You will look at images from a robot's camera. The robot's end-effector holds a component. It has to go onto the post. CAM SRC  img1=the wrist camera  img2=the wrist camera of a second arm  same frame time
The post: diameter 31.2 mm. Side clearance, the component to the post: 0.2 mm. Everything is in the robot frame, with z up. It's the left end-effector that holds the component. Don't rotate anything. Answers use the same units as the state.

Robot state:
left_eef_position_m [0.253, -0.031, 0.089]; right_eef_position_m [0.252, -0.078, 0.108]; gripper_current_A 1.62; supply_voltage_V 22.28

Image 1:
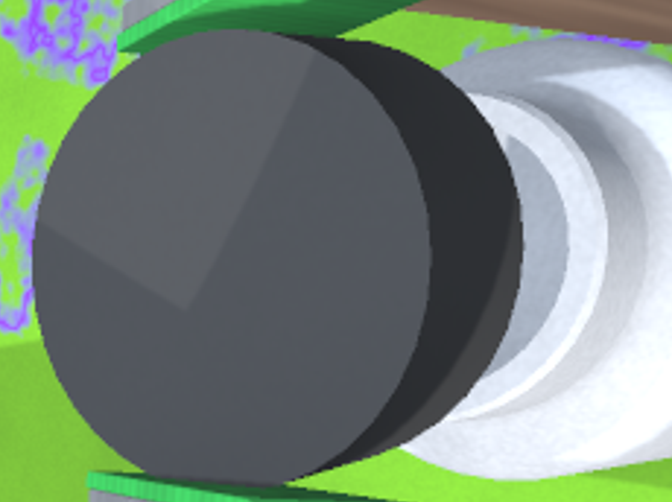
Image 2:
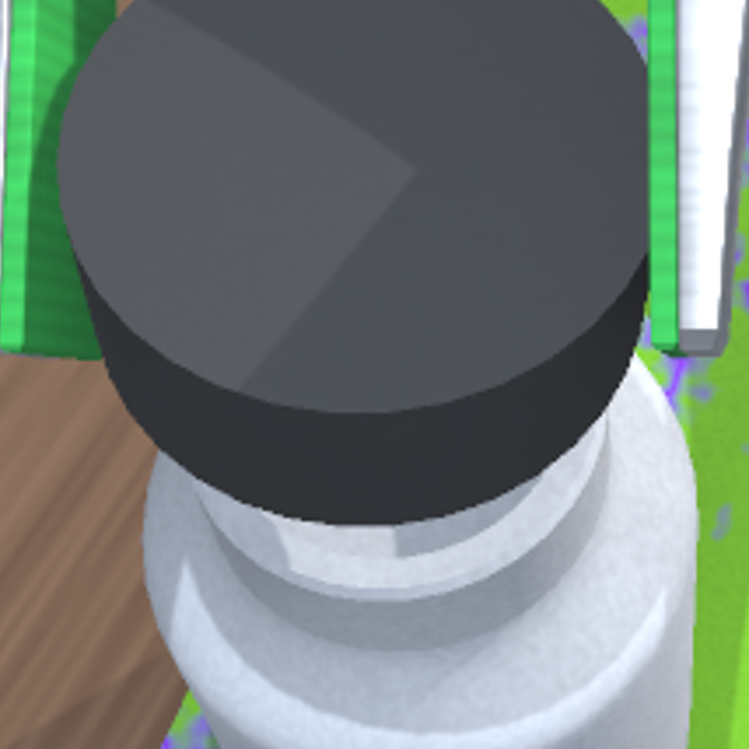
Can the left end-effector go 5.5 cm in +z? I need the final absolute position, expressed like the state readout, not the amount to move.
[0.253, -0.031, 0.144]

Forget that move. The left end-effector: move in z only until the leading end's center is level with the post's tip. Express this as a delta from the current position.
[0.000, 0.000, -0.018]
